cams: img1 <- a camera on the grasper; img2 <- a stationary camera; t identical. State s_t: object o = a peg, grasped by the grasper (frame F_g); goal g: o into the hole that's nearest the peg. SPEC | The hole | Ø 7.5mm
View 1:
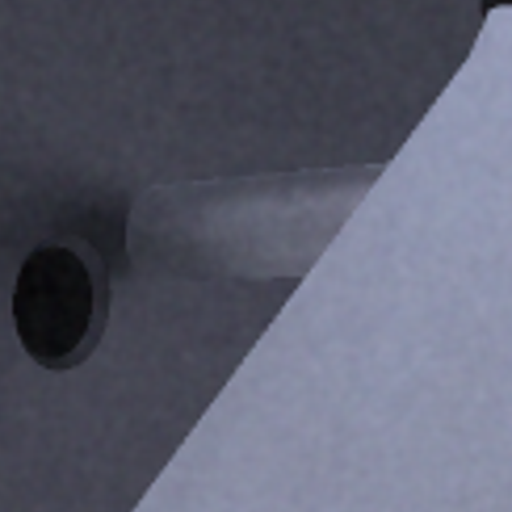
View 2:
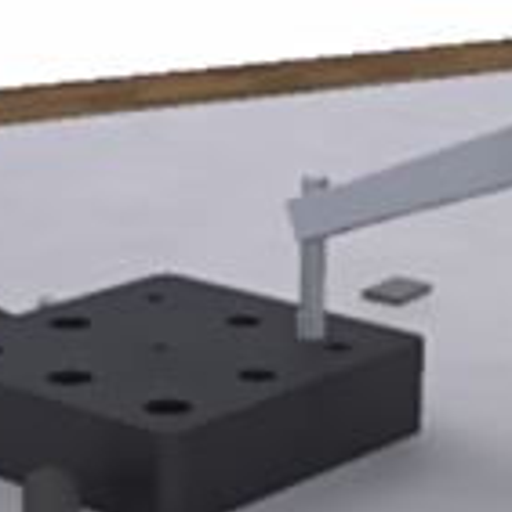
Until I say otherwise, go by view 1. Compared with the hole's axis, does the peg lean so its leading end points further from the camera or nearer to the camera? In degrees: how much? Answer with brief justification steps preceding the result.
Leading end at [159, 234]
10 mm back along its center line: [274, 225]
If it were straight, that would be at [273, 222]
The difference has a component of 0.7 px further from the camera
At about 8.48 px/mm, that's 0.7 / 8.48 = 0.1 mm
Its rear end leans asin(0.1 / 10) = 1° that way, so its leading end points nearer to the camera
=> nearer, 1°
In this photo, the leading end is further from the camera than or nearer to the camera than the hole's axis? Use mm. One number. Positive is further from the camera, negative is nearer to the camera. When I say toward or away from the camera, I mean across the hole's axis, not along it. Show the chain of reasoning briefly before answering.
View 1: leading end at [159, 234], hole at [63, 301]
View 2: leading end at [311, 335], hole at [338, 346]
Let g be the gap along the axis, d the offset away from view 1's camera, and s the offset downward in view 1
s ≈ -3.9 mm
In view 1 it looks 6.6 mm out along the axis: 0.73 g + 0.69 d + 0.02 s = 6.6
In view 2 it looks -7.7 mm across the axis (right is positive): -0.86 d + 0.51 s = -7.7
Solving: g = 2.9 mm, d = 6.6 mm
=> +6.6
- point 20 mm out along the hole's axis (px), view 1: [307, 278]
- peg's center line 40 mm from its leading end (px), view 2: [315, 193]
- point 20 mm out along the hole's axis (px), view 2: [340, 276]
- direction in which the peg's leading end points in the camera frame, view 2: [-0.02, 0.94, 0.33]
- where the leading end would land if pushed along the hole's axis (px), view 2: [310, 345]
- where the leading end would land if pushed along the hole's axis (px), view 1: [128, 238]
